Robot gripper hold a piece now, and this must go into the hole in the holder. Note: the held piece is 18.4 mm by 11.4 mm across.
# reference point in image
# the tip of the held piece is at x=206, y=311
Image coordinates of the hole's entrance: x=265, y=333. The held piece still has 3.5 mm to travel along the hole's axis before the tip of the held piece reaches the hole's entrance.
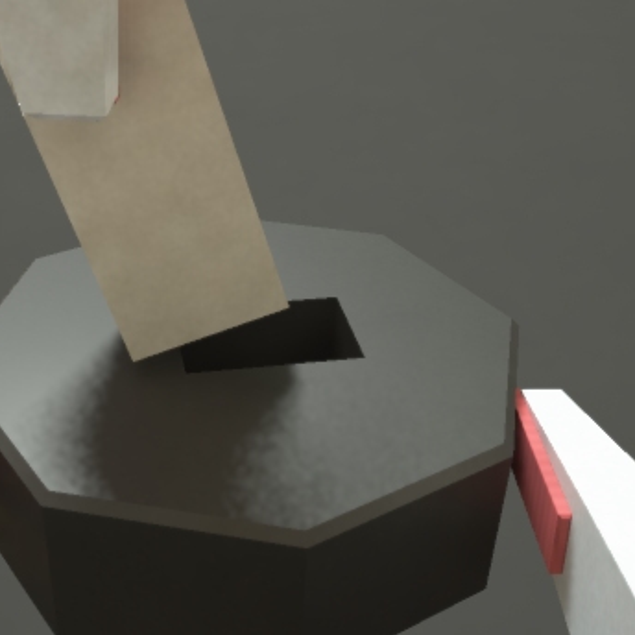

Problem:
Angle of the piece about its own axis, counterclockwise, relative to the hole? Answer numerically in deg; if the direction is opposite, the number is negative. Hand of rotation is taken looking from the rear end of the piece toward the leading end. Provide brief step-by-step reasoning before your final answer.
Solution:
Across its leading end, its midline runs from x=131, y=338 to x=281, y=285
Matched to the hole, that would run from x=131, y=339 to x=281, y=284
So it's rolled about 2° clockwise
Answer: -2
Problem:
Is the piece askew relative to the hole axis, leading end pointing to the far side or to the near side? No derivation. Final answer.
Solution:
Near side
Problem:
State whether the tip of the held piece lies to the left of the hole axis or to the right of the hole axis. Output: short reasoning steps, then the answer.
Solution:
Leading end at x=206, y=311, hole at x=265, y=333
Gap along the axis ≈ 3.5 mm
Pushed straight in, it lands at x=206, y=337
Its miss has a component of 58.7 px left
Scale that way ≈ 8.51 px/mm
Offset = 58.7 / 8.51 = 6.9 mm
Answer: Left
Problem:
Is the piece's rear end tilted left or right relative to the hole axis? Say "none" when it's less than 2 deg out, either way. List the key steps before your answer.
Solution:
Leading end at x=206, y=311
20 mm back along its center line: x=143, y=152
If it were straight, that would be at x=204, y=147
The difference has a component of 61.2 px left
At about 9.58 px/mm, that's 61.2 / 9.58 = 6.4 mm
Its rear end leans asin(6.4 / 20) = 19° that way, so its leading end points right
Answer: Left
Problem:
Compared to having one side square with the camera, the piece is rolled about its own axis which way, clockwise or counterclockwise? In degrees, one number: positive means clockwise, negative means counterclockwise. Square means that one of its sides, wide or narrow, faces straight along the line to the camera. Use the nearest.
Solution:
4
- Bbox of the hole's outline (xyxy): [170, 296, 365, 373]
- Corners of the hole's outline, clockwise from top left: x=170, y=309, x=336, y=296, x=365, y=357, x=185, y=373
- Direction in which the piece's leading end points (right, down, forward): [0.30, 0.78, 0.55]
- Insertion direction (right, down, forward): [-0.02, 0.79, 0.61]
